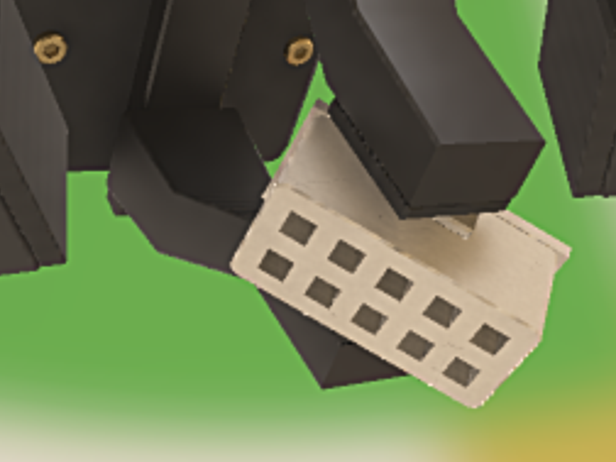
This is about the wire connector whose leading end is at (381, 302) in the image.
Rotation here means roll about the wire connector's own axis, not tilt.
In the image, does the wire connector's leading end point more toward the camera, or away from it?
Toward
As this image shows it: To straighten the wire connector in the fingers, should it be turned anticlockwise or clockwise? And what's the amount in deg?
7.5° anticlockwise
